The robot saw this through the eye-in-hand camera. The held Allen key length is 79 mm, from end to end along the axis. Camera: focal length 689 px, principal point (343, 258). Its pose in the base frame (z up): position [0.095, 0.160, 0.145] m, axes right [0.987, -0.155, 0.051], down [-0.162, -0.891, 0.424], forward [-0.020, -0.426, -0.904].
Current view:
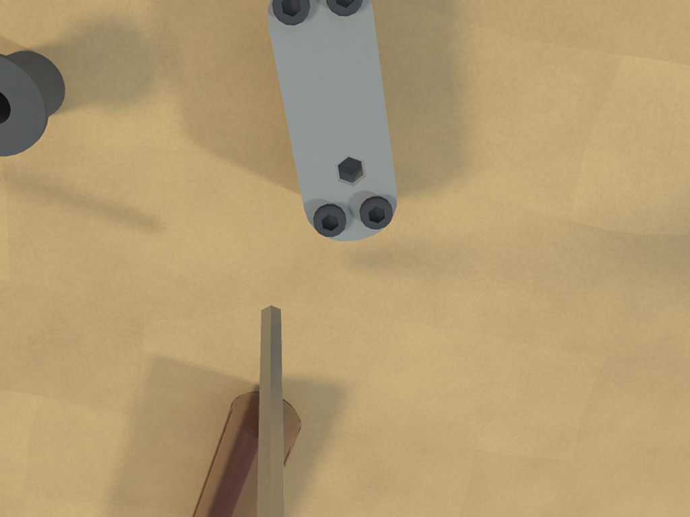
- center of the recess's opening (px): (350, 170)
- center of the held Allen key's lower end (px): (271, 313)
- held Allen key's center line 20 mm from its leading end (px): (271, 381)
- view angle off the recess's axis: 18°
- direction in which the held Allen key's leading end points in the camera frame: [-0.08, -0.58, 0.81]
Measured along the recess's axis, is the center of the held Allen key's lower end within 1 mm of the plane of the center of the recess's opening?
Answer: yes
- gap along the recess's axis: 0.5 mm
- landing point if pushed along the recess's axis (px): (271, 311)
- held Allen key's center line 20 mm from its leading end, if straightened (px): (266, 366)
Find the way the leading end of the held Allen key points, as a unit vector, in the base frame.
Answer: [-0.01, 0.18, -0.98]
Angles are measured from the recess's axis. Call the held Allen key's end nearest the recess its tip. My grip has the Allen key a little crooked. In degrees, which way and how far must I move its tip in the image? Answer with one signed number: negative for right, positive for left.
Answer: -2°
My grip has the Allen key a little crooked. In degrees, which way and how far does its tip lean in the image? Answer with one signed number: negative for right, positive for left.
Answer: 2°
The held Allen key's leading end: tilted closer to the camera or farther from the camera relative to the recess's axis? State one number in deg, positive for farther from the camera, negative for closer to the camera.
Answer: -10
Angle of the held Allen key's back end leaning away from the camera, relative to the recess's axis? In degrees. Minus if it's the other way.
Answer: 10
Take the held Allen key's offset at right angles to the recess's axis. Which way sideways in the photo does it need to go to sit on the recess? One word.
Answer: right
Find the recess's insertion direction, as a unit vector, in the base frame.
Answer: [0.00, 0.00, -1.00]
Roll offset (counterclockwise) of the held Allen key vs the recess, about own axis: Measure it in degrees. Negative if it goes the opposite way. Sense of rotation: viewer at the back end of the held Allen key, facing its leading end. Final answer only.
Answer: -9
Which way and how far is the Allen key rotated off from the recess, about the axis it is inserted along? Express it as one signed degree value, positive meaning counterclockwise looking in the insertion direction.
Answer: -9°
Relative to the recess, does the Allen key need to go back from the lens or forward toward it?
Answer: Forward toward the lens, 30.8 mm.
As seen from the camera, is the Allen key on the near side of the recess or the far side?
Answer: far
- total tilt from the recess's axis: 10°
